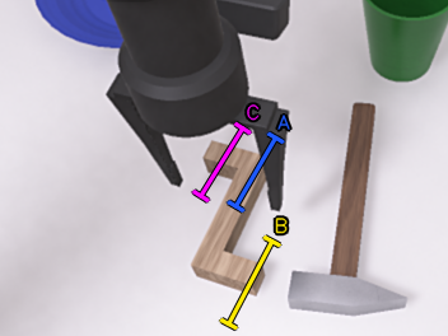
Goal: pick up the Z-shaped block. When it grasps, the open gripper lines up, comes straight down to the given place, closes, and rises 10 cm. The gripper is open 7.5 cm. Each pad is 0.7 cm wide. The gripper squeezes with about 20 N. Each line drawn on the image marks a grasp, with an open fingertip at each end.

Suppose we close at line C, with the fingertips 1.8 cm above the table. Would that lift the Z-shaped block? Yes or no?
Yes
